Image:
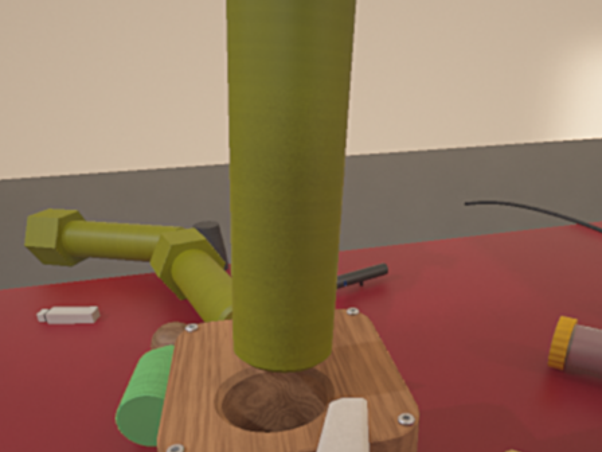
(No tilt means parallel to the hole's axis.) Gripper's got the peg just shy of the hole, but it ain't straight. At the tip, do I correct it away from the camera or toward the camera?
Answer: Away
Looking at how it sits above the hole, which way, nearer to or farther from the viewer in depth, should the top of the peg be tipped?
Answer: Toward the viewer
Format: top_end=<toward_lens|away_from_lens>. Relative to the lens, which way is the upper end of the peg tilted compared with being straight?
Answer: top_end=away_from_lens
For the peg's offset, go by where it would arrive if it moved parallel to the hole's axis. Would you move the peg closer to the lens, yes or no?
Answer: Yes
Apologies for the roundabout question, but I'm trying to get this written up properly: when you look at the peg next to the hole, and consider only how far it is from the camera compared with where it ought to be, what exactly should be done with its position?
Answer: Move it closer to the camera
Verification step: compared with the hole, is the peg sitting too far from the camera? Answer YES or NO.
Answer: YES
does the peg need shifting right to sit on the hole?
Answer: no
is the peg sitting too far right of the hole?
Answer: yes
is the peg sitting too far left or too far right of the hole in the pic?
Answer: too far right
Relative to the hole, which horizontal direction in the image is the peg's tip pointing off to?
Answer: Left
